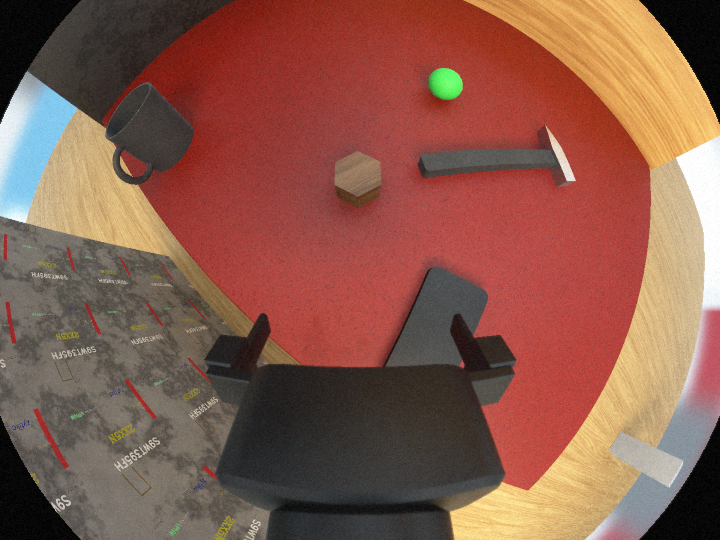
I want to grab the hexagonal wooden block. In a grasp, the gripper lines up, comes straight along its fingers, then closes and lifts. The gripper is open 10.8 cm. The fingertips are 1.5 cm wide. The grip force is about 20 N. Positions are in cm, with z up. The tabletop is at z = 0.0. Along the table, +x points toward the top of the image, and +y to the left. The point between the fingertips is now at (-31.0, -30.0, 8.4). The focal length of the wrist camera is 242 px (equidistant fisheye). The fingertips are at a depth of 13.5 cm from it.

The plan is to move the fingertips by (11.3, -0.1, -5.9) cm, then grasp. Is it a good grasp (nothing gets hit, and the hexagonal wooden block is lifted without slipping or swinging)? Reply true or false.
true
